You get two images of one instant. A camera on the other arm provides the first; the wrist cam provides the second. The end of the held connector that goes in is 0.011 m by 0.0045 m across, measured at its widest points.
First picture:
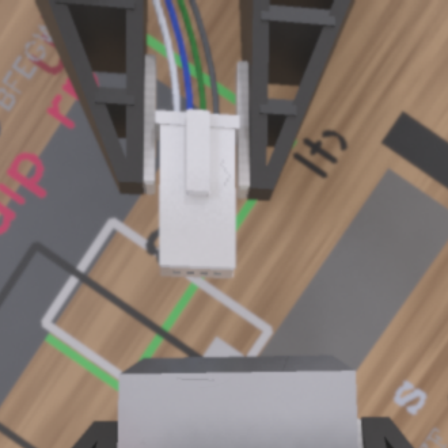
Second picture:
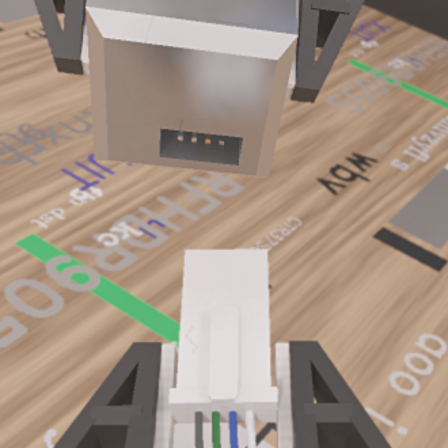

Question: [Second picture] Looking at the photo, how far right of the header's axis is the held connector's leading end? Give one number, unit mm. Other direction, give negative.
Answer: 4.3
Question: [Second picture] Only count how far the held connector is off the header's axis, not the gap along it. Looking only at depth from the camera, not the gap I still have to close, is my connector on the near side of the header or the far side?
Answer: It's on the far side.
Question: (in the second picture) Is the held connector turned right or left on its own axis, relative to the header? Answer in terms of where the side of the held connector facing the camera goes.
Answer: Left
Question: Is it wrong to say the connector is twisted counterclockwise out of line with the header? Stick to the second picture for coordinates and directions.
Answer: No
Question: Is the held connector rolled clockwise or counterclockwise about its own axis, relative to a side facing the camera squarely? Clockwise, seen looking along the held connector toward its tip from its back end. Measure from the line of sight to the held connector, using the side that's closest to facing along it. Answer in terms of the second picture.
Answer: Counterclockwise
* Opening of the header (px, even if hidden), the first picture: (226, 381)
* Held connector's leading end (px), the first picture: (197, 273)
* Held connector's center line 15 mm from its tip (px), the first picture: (197, 177)
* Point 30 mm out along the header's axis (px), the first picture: (225, 175)
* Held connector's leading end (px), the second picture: (227, 259)
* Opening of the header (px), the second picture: (200, 147)
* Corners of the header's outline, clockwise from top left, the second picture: (160, 128), (243, 137), (238, 165), (159, 157)
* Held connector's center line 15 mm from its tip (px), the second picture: (225, 350)
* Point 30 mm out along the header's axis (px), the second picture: (191, 314)
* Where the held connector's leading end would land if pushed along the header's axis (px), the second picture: (228, 173)
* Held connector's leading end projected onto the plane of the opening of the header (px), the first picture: (197, 386)
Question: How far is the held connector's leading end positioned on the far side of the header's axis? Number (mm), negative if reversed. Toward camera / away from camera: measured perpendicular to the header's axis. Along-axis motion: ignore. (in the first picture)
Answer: 4.7
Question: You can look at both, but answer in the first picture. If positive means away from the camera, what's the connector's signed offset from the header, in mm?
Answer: +4.7 mm
